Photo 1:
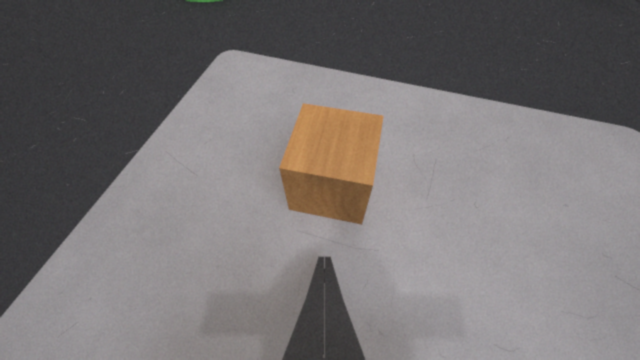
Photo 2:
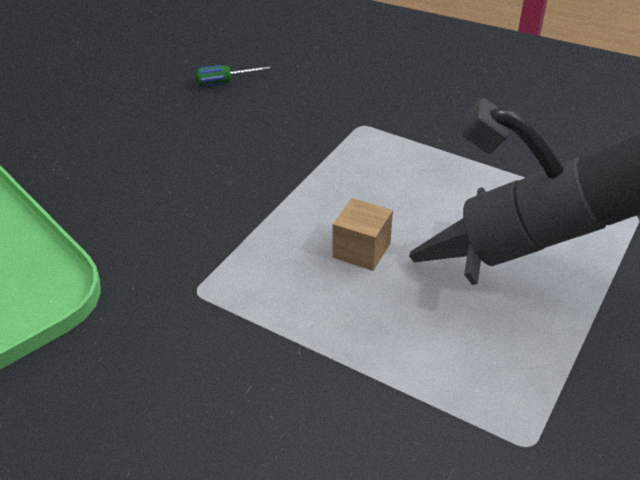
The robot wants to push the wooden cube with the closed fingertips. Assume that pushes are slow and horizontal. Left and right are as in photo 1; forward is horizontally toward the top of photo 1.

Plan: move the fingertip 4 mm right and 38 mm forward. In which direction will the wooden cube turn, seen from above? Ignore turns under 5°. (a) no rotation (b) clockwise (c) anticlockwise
a
